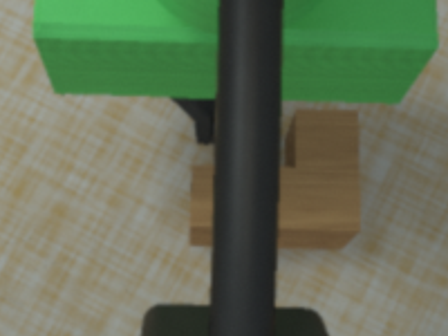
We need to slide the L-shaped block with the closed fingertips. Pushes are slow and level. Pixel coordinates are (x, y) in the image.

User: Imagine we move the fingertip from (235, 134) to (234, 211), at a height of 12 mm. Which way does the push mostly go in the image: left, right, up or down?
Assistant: down

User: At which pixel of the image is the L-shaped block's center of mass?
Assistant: (284, 193)

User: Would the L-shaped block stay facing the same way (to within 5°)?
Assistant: No
